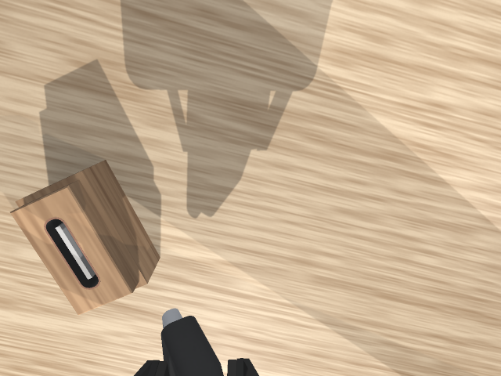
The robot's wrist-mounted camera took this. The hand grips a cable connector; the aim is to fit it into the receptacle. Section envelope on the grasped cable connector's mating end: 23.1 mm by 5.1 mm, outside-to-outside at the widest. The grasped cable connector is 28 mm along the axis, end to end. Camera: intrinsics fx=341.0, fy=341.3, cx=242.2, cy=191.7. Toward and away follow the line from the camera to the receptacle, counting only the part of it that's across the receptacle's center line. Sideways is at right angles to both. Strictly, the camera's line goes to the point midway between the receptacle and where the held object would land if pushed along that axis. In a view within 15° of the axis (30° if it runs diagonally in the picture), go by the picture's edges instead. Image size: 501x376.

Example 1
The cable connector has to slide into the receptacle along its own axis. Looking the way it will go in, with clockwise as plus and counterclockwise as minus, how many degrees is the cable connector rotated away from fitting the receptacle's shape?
+23°

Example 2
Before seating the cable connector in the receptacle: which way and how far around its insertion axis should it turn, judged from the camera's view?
counterclockwise 23°

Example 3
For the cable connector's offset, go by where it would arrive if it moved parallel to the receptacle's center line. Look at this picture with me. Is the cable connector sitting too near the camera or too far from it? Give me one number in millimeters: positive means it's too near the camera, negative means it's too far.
-5.5 mm

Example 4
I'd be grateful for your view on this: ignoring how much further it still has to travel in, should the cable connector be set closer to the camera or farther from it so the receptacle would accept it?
closer

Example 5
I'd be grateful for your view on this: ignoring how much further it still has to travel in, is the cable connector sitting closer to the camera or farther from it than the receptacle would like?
farther

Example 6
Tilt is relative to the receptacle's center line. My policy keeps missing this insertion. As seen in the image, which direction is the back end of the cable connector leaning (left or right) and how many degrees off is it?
Right, 34 degrees

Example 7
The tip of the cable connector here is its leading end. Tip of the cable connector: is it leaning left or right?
Left.

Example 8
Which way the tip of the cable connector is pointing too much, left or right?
It points too much to the left.

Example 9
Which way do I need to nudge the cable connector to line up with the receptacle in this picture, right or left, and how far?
Left, 37.4 mm
